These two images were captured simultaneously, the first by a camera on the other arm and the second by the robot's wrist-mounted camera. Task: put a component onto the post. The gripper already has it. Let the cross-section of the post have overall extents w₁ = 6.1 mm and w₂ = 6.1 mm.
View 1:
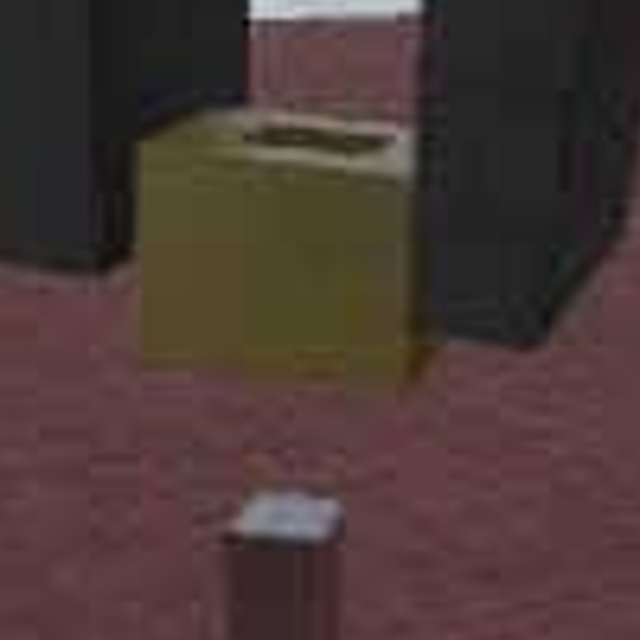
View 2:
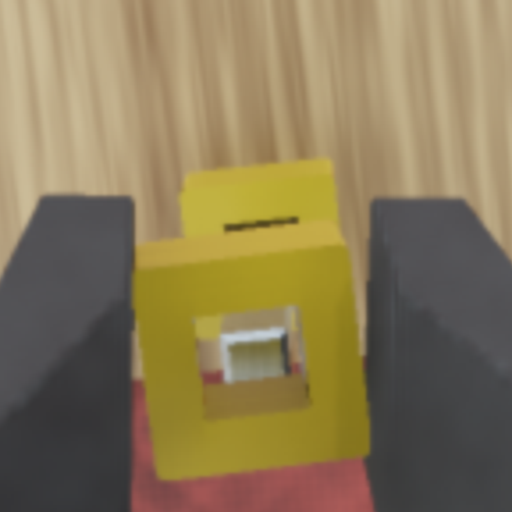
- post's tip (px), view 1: [285, 509]
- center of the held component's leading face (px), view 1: [304, 341]
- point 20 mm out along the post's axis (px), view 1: [284, 196]
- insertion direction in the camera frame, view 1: [-0.03, 0.94, 0.33]
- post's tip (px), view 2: [256, 365]
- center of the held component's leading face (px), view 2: [246, 330]
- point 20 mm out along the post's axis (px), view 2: [252, 422]
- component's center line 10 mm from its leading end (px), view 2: [250, 355]
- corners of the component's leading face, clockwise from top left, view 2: [131, 243], [336, 217], [359, 416], [157, 441]
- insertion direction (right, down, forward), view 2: [0.08, -0.22, 0.97]
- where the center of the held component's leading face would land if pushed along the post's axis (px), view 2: [248, 307]
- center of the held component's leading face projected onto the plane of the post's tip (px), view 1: [304, 481]

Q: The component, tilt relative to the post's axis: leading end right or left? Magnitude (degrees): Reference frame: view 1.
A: left, 3 degrees

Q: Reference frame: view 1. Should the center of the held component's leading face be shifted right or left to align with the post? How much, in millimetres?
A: left, 1 mm

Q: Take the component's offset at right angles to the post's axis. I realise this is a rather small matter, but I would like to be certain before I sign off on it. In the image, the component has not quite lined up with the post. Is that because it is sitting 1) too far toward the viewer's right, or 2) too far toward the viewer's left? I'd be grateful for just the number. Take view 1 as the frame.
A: 1

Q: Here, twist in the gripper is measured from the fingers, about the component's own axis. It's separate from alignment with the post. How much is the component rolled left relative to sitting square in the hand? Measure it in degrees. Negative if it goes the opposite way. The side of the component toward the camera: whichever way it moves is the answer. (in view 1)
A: -8

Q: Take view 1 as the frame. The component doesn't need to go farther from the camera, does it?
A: No, it doesn't.

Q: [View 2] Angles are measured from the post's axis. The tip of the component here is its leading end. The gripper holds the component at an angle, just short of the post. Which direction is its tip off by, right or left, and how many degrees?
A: Left, 3 degrees

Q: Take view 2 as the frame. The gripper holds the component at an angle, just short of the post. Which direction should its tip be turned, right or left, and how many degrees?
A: Right, 3 degrees
